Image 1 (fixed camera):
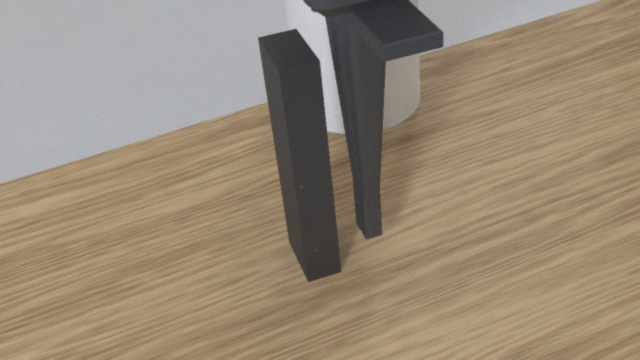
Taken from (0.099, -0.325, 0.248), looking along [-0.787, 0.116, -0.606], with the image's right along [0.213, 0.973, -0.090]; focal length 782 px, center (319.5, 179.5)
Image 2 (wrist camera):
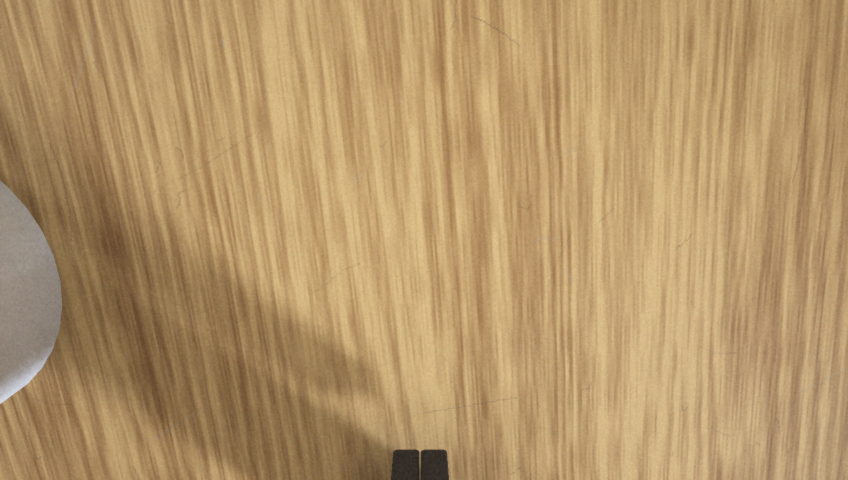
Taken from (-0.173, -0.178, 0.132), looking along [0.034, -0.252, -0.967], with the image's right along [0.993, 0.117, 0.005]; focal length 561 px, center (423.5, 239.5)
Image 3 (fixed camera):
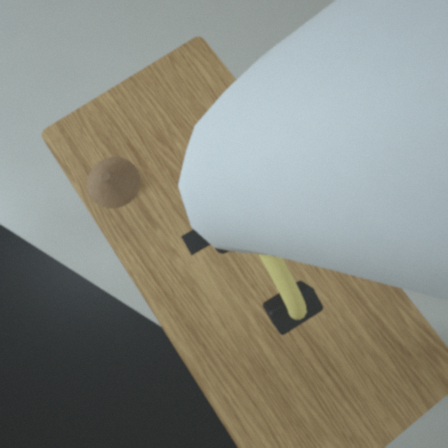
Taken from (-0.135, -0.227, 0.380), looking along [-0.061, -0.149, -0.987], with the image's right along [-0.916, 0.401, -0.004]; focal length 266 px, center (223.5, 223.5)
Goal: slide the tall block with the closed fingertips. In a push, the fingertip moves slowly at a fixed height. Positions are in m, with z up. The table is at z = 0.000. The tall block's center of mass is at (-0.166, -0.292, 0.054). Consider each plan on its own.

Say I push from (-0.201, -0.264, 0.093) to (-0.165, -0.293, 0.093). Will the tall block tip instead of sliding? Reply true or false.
true

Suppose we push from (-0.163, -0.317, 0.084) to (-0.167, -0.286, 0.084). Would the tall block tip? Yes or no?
Yes
